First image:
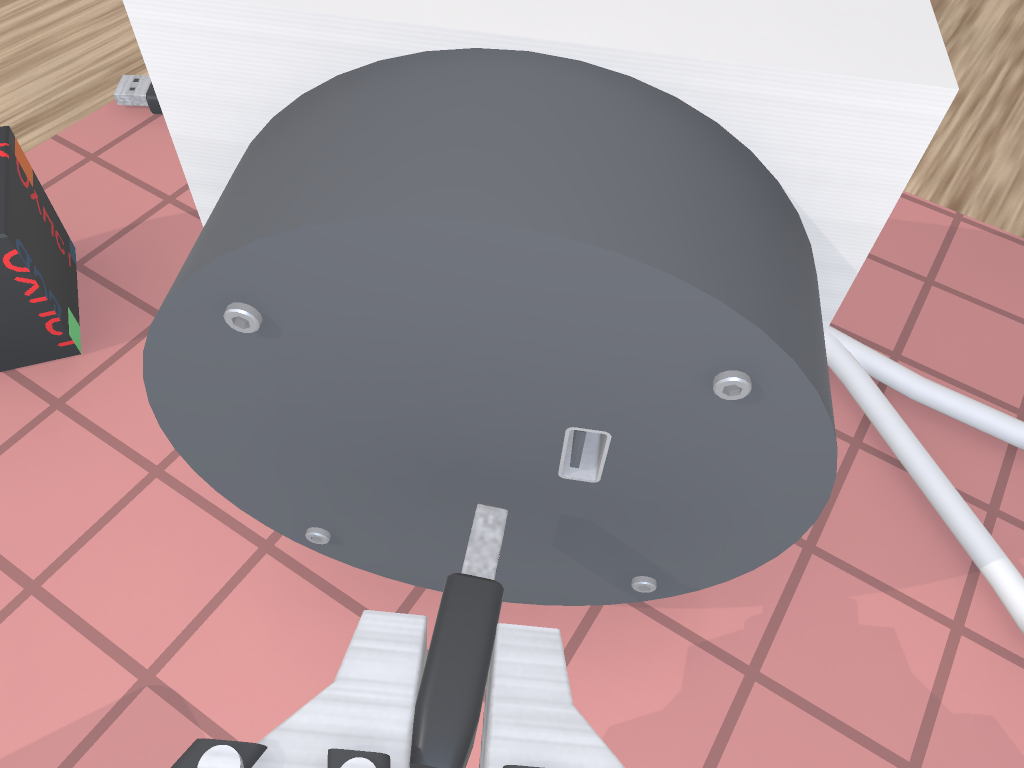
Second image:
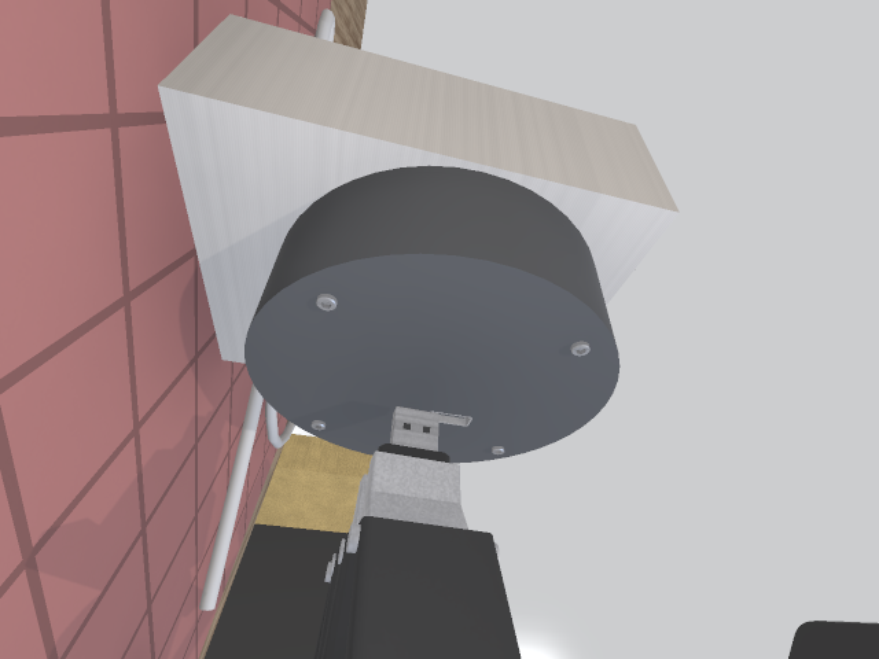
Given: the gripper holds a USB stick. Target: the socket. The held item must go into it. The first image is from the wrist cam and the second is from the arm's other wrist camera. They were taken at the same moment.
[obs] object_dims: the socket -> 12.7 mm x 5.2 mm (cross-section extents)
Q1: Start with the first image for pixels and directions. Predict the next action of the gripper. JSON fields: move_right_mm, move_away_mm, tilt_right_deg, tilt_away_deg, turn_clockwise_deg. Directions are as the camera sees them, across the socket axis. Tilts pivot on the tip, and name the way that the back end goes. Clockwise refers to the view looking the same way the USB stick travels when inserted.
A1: {"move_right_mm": 12.0, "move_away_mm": -12.2, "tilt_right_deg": 2, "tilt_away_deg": 0, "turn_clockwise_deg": -3}
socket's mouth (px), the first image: [583, 456]
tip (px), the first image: [490, 523]
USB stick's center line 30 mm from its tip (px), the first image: [444, 734]
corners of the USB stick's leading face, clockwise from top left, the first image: [477, 502], [508, 508], [501, 544], [473, 538]
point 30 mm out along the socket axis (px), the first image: [561, 669]
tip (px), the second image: [416, 413]
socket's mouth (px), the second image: [448, 418]
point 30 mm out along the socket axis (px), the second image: [446, 520]
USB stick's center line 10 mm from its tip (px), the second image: [413, 447]
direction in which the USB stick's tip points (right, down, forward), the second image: [0.03, -0.75, 0.66]
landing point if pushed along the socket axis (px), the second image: [417, 392]
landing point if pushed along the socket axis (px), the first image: [496, 486]
